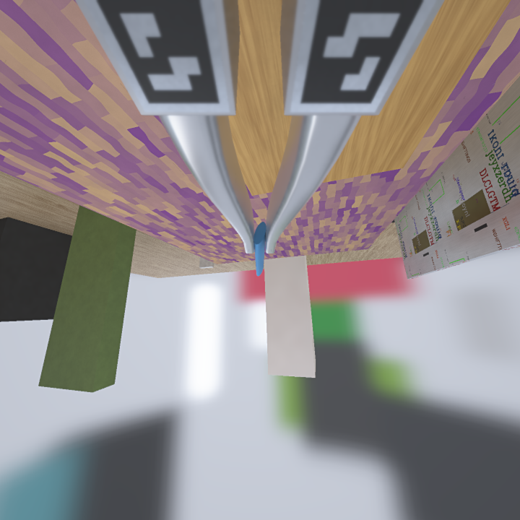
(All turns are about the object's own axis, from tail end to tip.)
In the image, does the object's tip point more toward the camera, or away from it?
away

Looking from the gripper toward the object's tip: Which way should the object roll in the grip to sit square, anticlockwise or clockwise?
anticlockwise
